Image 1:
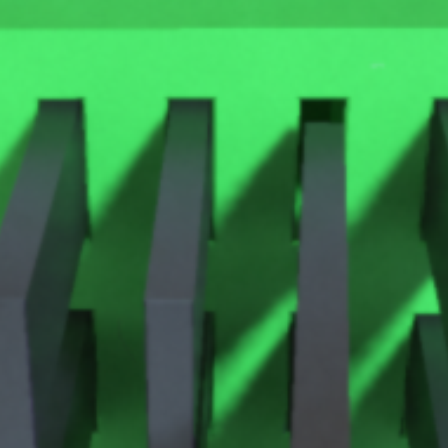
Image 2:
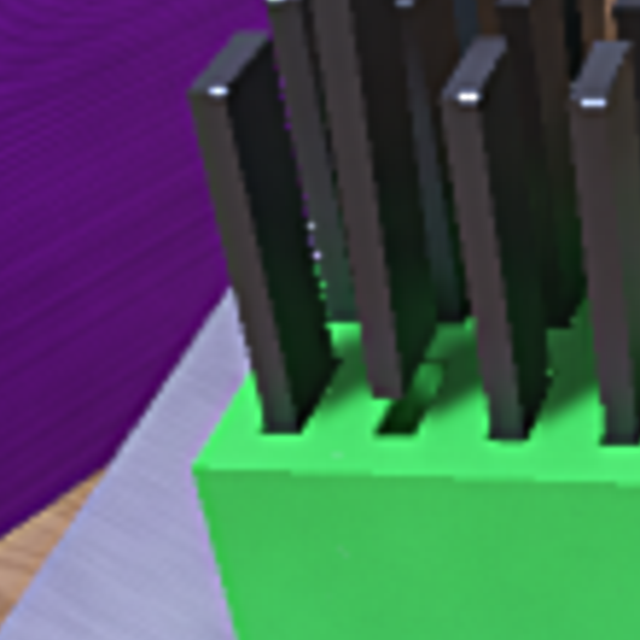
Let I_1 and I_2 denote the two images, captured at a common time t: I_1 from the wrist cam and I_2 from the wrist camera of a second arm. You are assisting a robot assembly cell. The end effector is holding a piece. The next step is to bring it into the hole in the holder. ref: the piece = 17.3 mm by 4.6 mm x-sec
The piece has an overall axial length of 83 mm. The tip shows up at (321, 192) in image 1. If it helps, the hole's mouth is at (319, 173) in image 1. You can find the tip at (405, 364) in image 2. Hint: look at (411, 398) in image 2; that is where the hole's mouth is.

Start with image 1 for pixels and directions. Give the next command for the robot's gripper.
Tilt the piece's back end 2° right, pivoting on its tip. Then guide it straight in.

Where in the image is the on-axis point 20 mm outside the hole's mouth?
(324, 245)

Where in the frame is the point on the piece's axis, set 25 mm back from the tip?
(319, 289)

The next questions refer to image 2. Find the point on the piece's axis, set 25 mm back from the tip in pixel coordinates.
(383, 203)

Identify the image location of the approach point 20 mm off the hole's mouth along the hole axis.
(389, 273)

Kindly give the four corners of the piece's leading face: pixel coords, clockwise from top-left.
(406, 329), (438, 331), (403, 400), (370, 398)

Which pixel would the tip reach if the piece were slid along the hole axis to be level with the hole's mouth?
(411, 398)

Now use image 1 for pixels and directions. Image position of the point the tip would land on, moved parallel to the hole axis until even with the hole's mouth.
(319, 173)
